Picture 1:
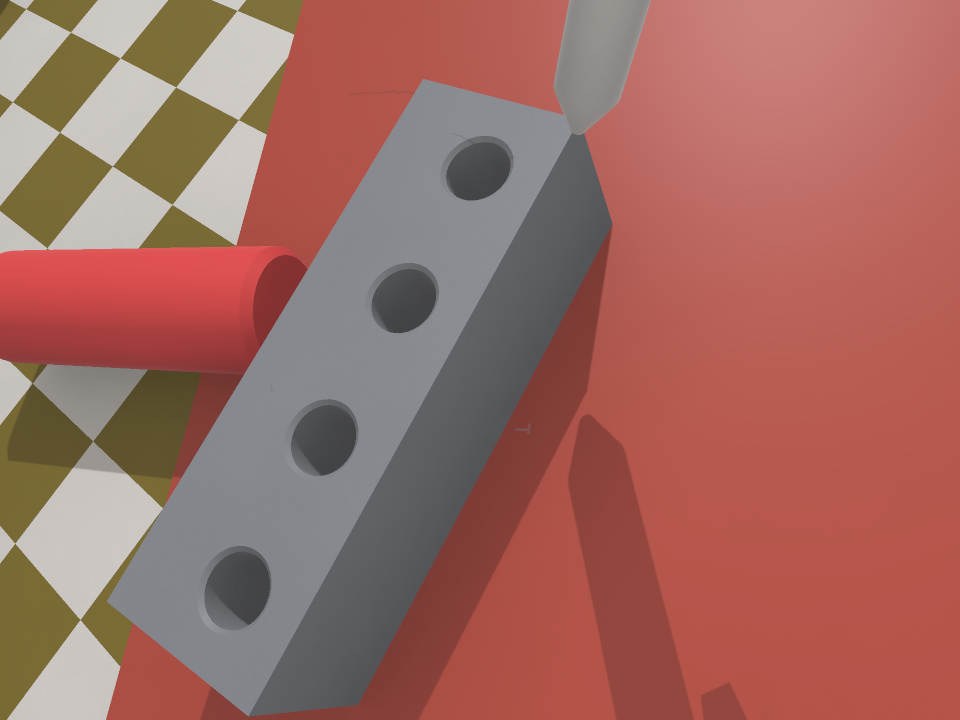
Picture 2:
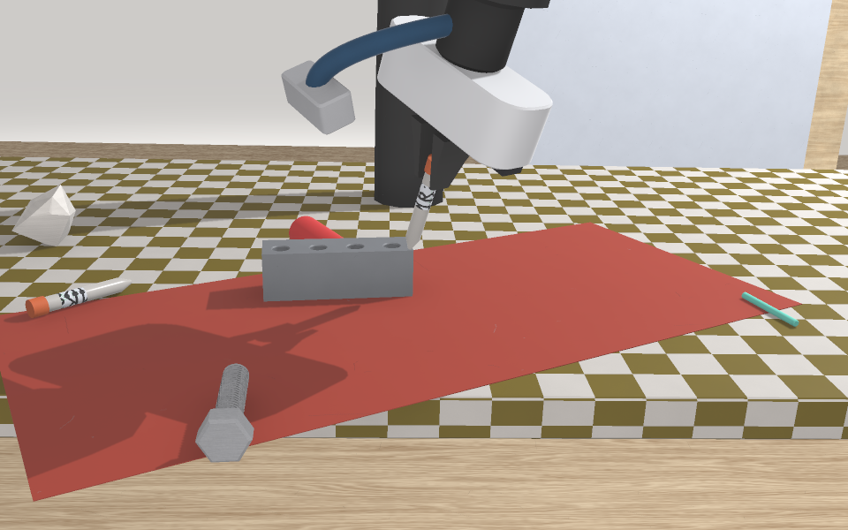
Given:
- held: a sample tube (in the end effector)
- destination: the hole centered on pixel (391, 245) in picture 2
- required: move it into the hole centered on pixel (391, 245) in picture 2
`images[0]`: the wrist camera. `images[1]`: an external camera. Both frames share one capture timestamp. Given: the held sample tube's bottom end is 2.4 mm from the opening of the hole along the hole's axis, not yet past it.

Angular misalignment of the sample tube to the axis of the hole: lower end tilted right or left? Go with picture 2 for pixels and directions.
Left
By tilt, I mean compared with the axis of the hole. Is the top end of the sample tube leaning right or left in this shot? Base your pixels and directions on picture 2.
Right.
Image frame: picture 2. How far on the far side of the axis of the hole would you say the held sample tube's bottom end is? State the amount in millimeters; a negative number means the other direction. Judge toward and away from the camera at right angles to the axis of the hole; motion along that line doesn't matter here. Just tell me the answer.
-14.2
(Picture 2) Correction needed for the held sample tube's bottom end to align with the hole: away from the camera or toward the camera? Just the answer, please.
Away
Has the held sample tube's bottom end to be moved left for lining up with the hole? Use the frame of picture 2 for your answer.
Yes
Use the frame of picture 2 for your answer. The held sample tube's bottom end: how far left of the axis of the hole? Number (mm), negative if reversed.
-14.0
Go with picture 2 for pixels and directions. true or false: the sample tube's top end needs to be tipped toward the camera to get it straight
false
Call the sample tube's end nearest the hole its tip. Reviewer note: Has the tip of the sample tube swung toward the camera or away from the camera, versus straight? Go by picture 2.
The tip has swung 16° away from the camera.
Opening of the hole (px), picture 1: (476, 168)
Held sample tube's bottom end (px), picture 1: (577, 128)
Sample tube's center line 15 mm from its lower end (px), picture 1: (593, 66)
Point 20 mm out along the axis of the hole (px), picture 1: (437, 98)
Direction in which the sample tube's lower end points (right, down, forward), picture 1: [-0.05, 0.38, 0.92]
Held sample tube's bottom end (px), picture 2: (409, 248)
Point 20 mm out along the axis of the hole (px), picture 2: (391, 220)
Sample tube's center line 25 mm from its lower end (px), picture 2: (417, 221)
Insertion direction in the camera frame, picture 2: [-0.02, 0.94, 0.33]
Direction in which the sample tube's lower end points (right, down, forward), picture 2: [-0.26, 0.79, 0.56]
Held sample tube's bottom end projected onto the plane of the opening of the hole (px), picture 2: (409, 251)
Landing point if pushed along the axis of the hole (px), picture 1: (580, 136)
